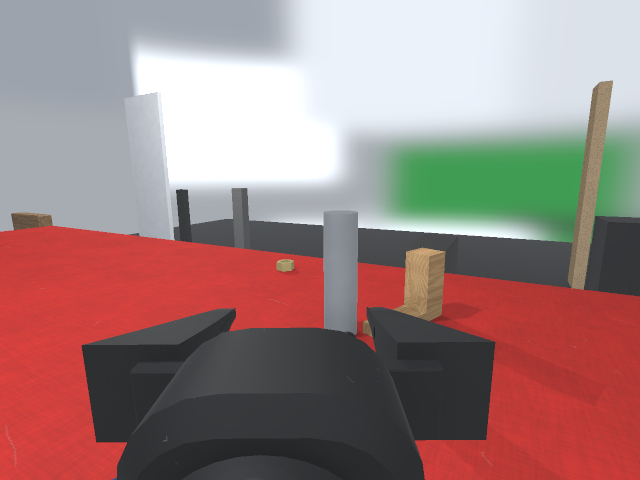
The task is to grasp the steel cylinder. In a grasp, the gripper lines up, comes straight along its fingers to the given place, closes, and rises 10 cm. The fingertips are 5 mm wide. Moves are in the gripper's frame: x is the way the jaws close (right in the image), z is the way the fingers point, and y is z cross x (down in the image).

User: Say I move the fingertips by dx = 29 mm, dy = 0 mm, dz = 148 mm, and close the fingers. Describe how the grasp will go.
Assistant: It slips out as the fingers close.
